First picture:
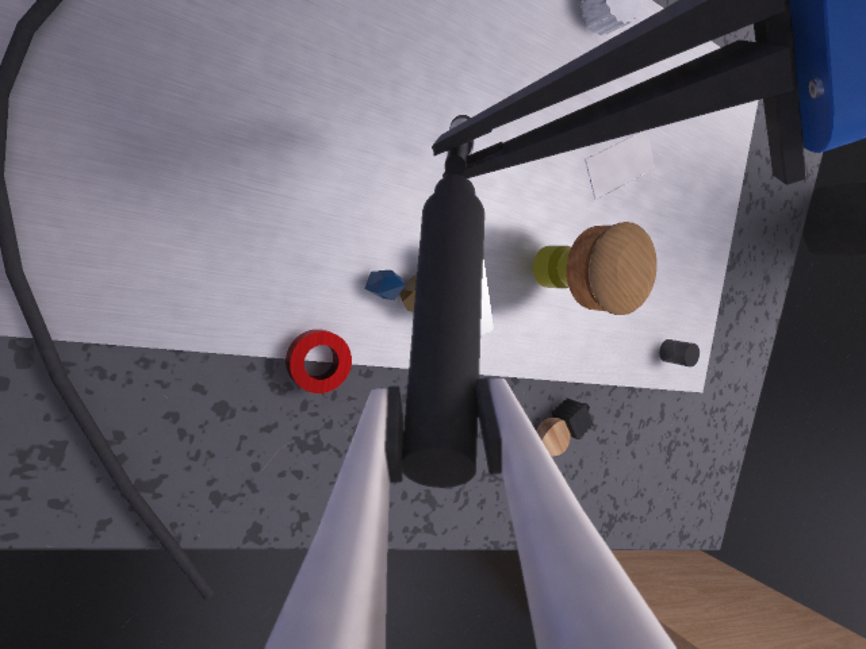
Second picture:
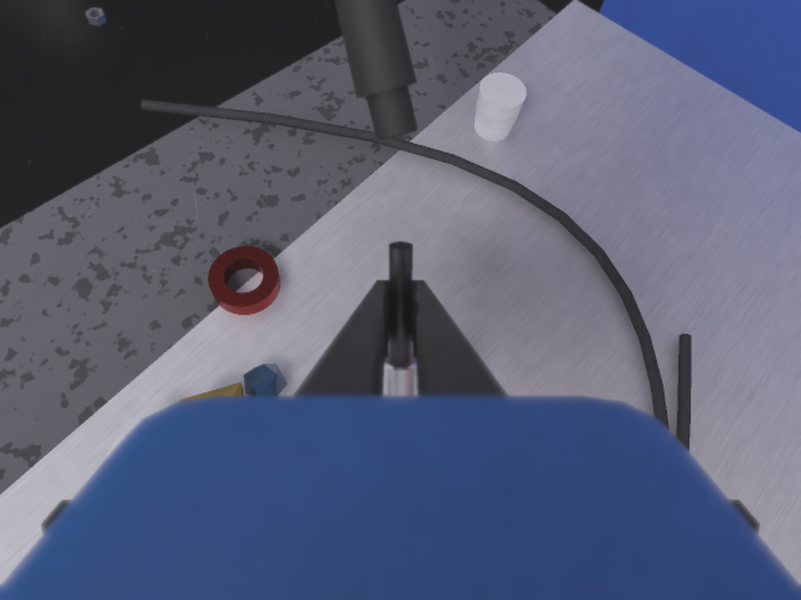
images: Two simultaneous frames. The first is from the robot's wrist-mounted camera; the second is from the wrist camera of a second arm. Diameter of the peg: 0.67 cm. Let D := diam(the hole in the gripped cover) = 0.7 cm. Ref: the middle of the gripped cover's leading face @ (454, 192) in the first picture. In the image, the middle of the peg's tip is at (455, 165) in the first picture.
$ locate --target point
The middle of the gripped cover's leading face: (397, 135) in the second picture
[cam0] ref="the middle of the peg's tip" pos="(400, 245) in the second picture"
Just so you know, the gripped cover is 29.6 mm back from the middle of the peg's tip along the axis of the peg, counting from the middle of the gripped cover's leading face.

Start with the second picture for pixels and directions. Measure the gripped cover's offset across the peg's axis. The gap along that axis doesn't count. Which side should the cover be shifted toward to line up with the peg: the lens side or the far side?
the far side
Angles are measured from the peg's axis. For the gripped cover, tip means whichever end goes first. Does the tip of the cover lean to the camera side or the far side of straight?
It leans to the camera side, by 5°.
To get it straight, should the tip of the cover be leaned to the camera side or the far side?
Lean it 5° to the far side.
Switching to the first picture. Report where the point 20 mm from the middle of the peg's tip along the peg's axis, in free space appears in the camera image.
(452, 181)
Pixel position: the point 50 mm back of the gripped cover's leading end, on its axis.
(446, 327)
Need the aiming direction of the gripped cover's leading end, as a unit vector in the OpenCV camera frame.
[0.06, -0.70, 0.72]
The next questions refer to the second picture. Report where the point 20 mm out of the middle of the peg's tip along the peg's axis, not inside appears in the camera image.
(401, 172)
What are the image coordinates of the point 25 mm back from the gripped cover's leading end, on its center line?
(372, 29)
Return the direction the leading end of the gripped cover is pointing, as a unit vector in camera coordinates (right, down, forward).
[0.24, 0.92, 0.32]
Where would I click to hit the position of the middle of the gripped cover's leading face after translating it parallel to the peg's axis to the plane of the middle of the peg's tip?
(396, 246)
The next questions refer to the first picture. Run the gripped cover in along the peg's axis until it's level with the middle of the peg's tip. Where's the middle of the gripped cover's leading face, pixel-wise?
(458, 168)
